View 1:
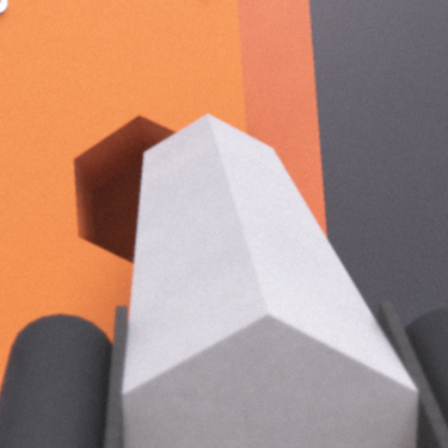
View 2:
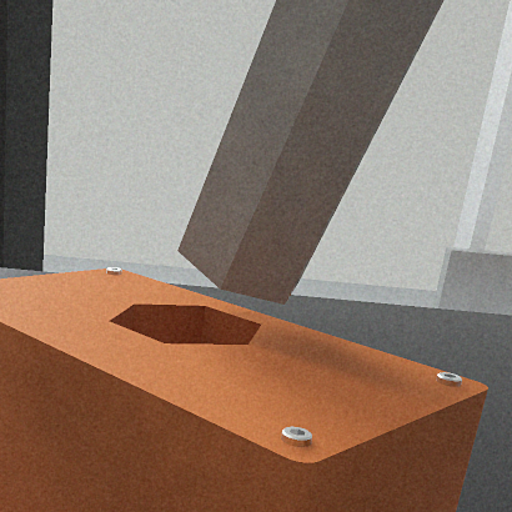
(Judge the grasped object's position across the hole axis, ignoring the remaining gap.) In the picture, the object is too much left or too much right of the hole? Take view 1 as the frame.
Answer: Too much right

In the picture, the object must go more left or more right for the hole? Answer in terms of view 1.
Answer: More left

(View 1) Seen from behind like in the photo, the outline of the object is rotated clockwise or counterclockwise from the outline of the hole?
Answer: clockwise

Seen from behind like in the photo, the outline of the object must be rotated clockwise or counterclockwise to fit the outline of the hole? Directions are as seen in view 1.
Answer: counterclockwise

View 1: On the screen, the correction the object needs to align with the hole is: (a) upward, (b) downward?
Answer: (a) upward

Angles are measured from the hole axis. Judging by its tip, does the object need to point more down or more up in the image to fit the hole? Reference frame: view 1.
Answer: down
